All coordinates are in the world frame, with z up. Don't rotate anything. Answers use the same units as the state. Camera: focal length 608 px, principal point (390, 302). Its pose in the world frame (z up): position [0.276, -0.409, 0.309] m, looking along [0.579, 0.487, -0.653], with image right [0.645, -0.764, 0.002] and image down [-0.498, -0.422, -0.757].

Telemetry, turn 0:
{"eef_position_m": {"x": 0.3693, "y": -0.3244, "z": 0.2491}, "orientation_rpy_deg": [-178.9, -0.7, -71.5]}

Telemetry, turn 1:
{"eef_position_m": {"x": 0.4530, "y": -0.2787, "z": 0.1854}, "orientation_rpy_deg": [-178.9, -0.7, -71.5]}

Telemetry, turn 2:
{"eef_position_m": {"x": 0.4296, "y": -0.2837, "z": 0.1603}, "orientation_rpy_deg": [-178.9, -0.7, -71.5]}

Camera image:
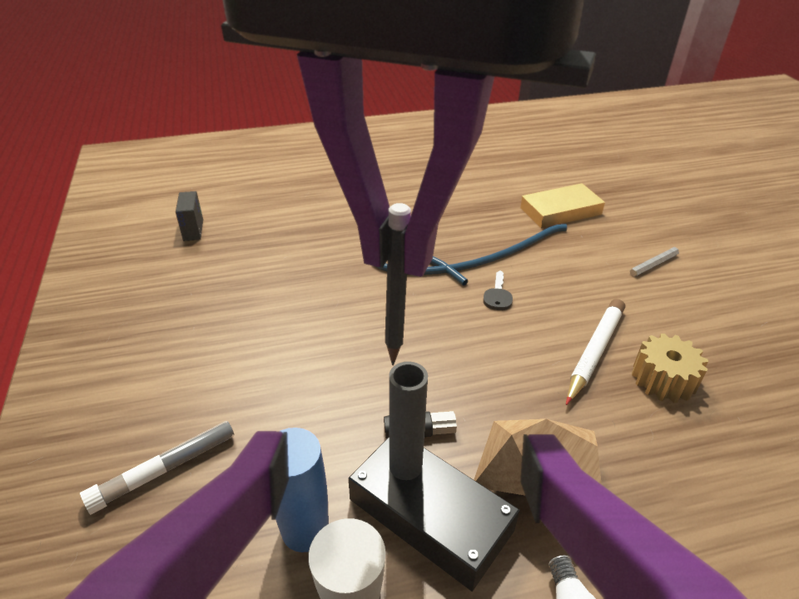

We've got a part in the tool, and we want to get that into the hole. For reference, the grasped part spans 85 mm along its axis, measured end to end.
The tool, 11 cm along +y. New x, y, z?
{"x": 0.4296, "y": -0.1737, "z": 0.1603}

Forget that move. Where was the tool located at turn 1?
{"x": 0.4530, "y": -0.2787, "z": 0.1854}
